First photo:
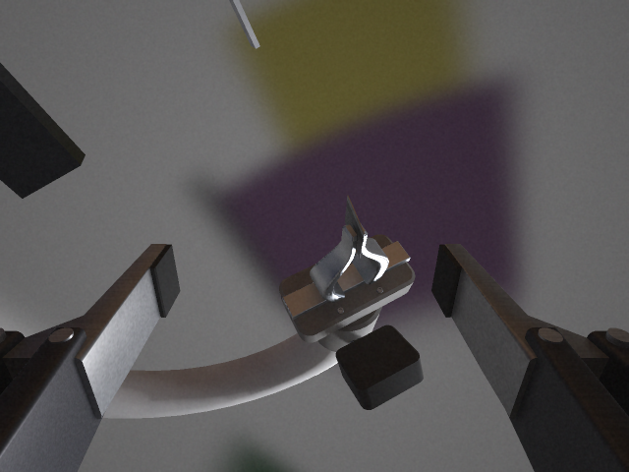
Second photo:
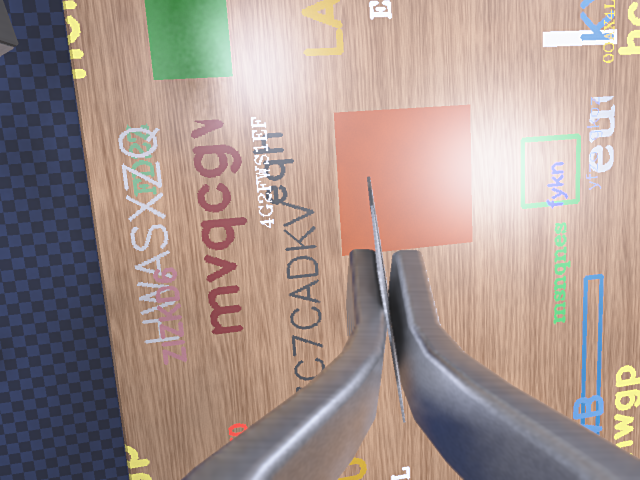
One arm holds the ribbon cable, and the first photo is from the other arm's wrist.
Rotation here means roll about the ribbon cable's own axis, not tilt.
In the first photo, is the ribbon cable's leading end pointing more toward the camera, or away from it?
toward

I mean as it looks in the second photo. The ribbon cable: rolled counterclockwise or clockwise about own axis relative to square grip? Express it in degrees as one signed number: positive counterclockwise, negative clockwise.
12.1
